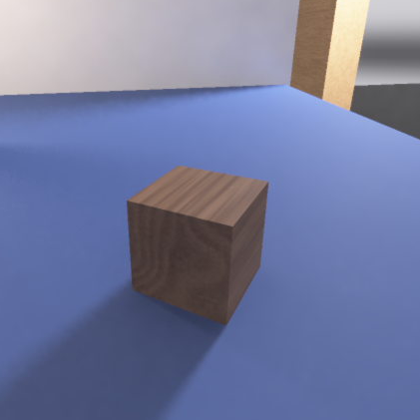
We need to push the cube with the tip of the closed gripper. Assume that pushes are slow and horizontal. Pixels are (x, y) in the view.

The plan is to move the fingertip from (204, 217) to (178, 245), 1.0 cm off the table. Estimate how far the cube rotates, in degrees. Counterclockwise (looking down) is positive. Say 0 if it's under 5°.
24
